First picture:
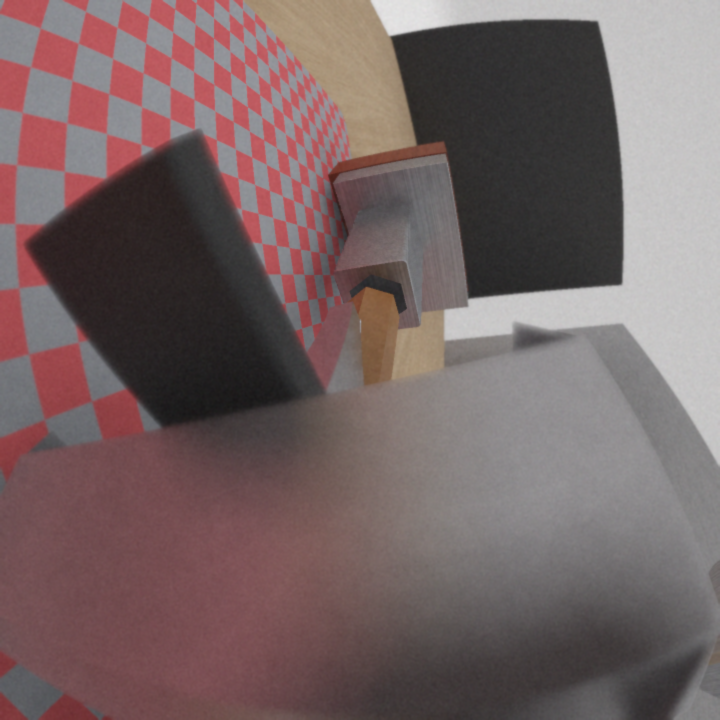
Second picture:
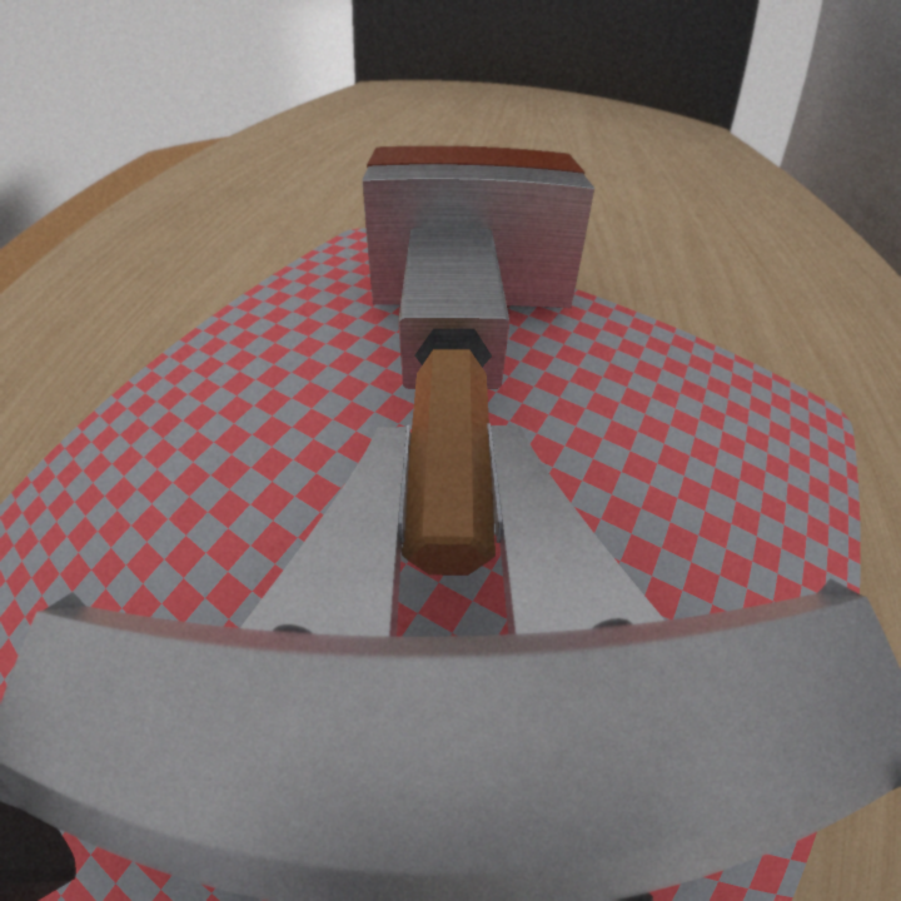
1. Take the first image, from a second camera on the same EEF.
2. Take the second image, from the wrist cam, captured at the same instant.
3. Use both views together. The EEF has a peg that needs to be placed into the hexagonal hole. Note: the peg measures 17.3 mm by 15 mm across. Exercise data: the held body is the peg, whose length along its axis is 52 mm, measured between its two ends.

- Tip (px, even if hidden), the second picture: (451, 370)
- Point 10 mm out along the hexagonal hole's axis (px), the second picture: (454, 381)
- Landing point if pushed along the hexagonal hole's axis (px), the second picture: (451, 358)

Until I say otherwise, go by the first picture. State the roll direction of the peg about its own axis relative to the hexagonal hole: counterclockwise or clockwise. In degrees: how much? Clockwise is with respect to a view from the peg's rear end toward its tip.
1 deg counterclockwise

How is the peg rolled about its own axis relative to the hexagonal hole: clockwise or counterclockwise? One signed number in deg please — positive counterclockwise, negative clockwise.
1

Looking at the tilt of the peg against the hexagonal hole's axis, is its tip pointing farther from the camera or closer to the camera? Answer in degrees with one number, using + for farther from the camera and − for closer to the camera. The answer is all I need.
1
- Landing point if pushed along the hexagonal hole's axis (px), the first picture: (375, 299)
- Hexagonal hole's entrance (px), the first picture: (378, 299)
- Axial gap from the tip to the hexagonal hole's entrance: 0.0051 m
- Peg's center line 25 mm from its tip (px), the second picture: (450, 447)
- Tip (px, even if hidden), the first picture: (373, 307)
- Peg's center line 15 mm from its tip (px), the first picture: (367, 337)
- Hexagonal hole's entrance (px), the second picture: (453, 355)

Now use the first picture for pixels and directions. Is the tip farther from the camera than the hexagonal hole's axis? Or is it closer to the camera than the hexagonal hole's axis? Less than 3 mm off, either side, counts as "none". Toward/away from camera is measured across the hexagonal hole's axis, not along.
none
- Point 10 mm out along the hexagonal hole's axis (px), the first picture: (374, 318)
